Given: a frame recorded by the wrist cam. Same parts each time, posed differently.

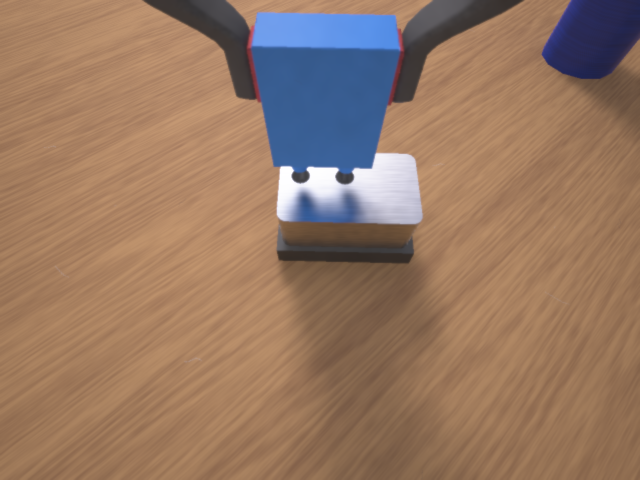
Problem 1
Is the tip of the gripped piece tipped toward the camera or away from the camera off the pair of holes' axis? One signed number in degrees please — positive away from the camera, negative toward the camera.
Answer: 0

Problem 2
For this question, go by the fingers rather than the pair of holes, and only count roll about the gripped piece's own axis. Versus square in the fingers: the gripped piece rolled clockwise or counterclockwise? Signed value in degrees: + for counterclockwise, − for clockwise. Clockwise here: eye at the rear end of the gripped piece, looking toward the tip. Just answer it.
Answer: 0

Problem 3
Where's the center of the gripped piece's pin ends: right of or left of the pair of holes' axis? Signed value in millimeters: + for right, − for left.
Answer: 0.0
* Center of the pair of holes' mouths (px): [322, 176]
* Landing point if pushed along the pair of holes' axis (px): [322, 176]

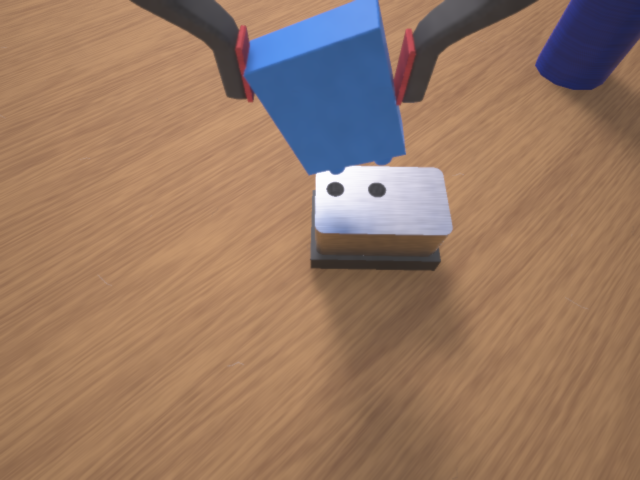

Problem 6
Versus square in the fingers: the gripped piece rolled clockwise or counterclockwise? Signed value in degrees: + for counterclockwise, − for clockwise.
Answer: 0

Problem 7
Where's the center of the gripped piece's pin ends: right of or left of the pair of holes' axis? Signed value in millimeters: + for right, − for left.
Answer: -0.4
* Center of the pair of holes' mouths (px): [356, 189]
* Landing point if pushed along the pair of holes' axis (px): [355, 189]

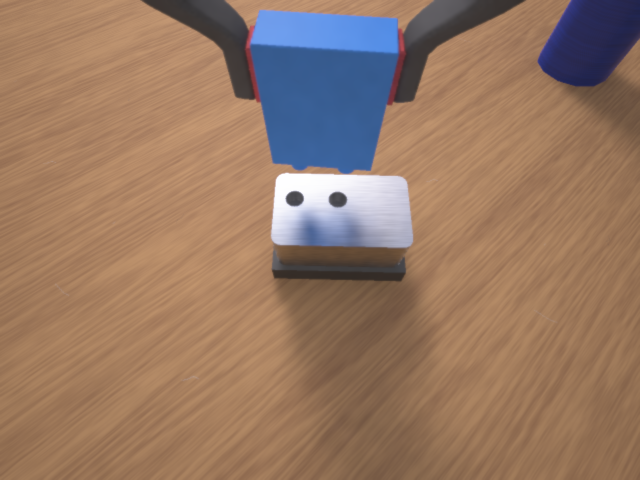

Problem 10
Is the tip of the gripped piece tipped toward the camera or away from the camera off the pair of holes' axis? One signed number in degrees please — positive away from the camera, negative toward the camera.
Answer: 0

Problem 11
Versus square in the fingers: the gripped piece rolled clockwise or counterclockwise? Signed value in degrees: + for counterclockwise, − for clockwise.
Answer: -4

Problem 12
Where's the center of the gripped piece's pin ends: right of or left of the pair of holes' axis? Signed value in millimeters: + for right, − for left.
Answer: 3.0
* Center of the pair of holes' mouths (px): [316, 199]
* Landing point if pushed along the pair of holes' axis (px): [322, 184]

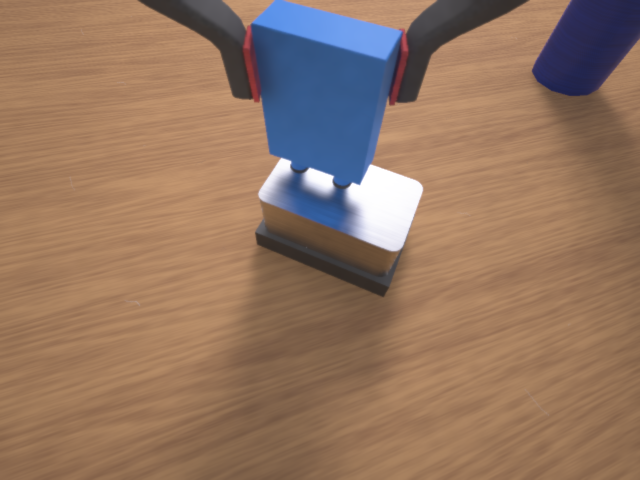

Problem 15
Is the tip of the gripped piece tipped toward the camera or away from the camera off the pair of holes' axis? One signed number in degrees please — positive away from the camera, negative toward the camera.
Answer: 0

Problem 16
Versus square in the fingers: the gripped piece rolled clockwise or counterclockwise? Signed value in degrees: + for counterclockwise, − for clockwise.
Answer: -22

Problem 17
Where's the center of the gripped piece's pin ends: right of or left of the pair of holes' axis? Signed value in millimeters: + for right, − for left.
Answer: 0.0
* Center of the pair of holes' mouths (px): [320, 173]
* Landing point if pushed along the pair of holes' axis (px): [320, 173]
